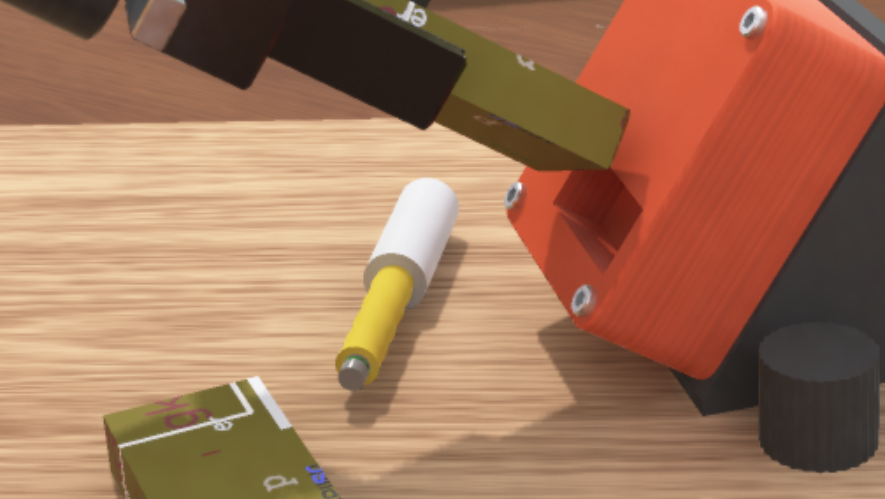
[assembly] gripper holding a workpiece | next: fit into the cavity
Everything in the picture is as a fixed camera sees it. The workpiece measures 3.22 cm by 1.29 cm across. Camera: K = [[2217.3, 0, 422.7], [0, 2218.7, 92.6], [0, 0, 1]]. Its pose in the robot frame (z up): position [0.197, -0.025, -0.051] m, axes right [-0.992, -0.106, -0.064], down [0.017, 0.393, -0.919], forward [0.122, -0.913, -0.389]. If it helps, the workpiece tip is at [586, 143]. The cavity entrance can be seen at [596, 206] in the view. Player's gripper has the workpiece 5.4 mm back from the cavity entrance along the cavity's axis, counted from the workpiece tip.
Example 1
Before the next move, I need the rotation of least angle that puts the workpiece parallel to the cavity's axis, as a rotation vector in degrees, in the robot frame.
[-2, 0, 3]

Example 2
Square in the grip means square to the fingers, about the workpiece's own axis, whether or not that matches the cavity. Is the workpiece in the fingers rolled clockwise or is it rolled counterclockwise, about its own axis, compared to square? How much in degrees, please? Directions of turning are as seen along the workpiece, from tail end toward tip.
counterclockwise, 25.2 degrees

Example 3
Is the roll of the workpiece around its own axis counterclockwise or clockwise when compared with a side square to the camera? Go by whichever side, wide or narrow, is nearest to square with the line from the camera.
counterclockwise

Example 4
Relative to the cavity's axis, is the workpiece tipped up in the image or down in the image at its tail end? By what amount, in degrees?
up, 0.8 degrees

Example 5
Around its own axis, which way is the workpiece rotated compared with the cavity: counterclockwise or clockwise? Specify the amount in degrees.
counterclockwise, 25.2 degrees

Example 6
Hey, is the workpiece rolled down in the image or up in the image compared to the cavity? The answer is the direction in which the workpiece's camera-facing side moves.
up

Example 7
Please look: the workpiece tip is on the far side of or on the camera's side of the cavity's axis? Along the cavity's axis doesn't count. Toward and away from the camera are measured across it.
far side

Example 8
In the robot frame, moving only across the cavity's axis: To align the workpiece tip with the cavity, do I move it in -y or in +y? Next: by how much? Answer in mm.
+y, 8.7 mm

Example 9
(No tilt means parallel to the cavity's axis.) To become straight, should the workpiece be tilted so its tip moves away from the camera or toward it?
It should be tilted so its tip moves away from the camera.

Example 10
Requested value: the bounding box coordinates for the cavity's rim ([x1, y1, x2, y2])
[552, 140, 643, 275]

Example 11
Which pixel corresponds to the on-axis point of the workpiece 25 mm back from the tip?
[484, 93]

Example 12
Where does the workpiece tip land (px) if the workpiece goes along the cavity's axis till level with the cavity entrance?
[608, 153]

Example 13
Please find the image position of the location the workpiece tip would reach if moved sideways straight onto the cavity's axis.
[574, 196]

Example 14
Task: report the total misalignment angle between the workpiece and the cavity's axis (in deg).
3.1 degrees
